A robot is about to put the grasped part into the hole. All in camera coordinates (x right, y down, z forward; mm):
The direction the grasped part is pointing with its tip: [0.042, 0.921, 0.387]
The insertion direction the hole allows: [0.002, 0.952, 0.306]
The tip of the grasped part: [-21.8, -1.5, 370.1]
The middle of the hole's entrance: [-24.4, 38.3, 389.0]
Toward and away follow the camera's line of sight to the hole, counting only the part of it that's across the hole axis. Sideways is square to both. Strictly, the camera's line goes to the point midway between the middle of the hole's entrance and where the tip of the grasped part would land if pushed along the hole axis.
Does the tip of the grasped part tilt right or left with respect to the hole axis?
right
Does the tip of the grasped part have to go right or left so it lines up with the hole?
left
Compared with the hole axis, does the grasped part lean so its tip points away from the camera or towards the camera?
away
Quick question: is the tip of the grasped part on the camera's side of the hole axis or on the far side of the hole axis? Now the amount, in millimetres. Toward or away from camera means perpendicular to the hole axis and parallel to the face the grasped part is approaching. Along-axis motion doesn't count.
camera's side, 6.0 mm
